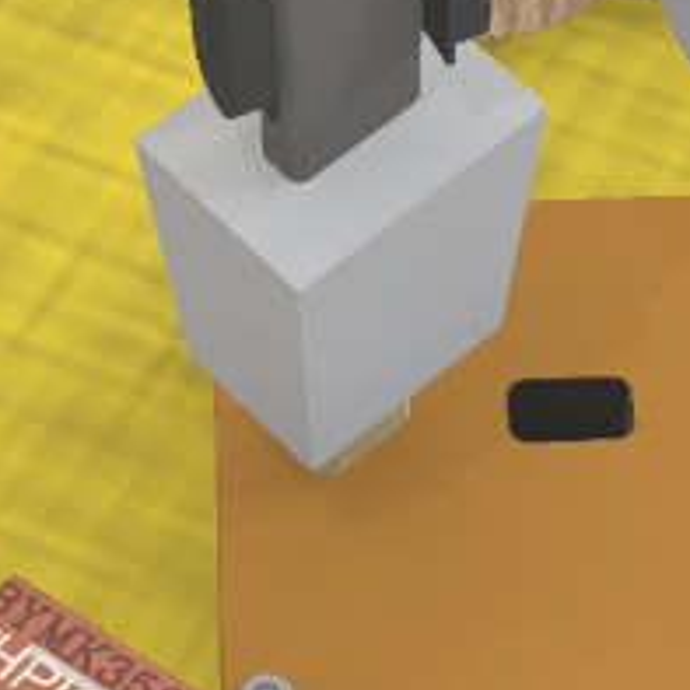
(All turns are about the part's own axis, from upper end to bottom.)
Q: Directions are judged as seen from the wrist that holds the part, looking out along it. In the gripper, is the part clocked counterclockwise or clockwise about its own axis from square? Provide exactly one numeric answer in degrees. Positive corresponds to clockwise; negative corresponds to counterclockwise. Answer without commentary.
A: -17
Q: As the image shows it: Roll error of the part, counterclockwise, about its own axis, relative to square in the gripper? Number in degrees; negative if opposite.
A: 17
